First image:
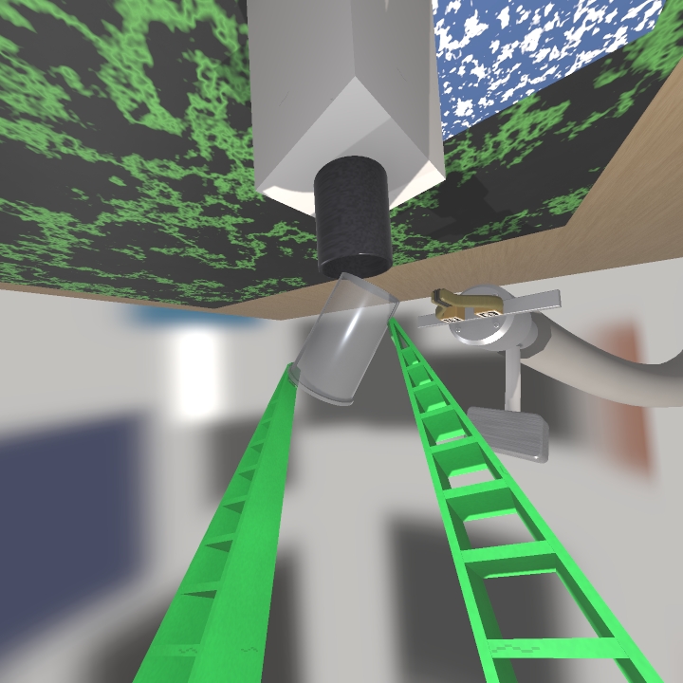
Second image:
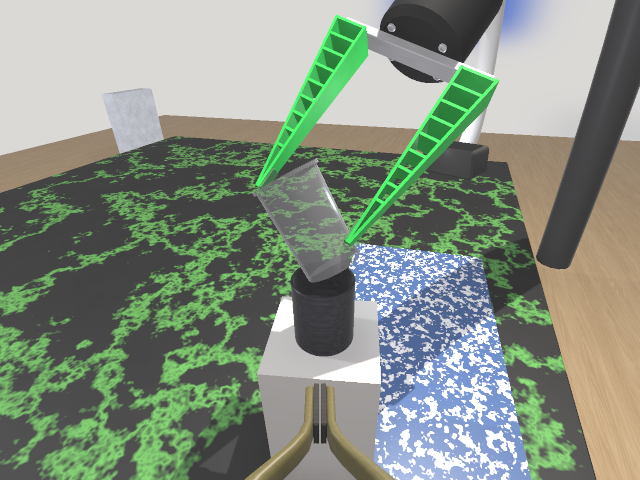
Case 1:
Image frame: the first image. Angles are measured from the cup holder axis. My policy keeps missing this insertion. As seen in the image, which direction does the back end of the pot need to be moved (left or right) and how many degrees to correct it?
Right, 31 degrees

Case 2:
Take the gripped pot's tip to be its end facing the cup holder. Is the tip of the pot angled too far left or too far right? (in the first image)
Too far right

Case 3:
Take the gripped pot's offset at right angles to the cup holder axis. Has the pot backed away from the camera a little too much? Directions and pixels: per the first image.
No

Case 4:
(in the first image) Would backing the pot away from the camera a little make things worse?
No

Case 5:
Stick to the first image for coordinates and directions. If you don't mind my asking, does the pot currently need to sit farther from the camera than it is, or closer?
farther

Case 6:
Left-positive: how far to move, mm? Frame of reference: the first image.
7.9 mm

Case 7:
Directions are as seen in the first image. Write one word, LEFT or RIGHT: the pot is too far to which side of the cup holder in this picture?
RIGHT

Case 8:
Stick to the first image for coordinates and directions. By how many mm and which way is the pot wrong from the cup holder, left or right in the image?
7.9 mm right

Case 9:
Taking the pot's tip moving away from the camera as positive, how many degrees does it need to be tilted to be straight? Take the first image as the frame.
8°
